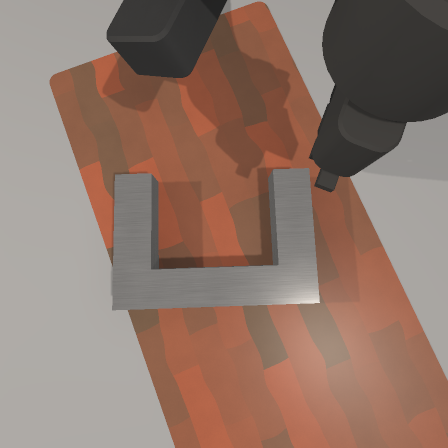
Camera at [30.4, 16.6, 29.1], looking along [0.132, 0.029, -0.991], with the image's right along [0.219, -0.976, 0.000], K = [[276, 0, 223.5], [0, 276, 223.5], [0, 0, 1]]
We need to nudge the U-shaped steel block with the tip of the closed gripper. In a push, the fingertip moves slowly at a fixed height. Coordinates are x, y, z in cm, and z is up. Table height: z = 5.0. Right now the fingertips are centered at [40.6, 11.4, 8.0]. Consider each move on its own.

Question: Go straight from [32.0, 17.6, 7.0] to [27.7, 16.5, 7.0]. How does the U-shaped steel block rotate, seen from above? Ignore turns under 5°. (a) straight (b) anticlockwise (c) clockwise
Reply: a

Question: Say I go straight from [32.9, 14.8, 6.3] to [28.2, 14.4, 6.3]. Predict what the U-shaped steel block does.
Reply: It slides, and turns clockwise by about 20° (seen from above).

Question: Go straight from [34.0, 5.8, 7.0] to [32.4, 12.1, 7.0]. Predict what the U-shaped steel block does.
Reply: It slides along with almost no turn.

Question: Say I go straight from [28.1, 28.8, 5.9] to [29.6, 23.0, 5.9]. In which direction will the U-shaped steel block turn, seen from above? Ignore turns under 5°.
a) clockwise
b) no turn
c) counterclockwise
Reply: b

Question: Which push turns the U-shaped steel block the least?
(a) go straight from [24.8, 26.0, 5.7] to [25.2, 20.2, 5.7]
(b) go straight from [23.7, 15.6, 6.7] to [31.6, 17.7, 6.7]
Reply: (b)

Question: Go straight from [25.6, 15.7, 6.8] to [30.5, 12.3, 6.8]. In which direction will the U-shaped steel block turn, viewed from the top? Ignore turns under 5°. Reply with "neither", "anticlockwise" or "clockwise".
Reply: anticlockwise

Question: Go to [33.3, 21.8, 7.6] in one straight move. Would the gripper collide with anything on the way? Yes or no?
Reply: No

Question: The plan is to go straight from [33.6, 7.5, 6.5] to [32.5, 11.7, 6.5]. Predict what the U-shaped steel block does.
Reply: It slides along with almost no turn.

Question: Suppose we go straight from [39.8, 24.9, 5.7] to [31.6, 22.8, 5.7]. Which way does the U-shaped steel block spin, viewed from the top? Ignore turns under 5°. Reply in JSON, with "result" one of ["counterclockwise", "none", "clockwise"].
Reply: {"result": "counterclockwise"}

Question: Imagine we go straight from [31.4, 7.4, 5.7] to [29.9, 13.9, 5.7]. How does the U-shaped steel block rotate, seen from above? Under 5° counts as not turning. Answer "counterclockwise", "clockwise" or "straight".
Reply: clockwise

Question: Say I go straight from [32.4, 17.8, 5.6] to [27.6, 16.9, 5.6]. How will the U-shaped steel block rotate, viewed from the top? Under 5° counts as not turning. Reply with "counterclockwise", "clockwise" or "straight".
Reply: straight

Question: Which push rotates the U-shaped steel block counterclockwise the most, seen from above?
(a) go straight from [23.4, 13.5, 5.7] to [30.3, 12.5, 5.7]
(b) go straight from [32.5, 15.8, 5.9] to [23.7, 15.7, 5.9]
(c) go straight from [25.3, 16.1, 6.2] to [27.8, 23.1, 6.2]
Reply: (a)
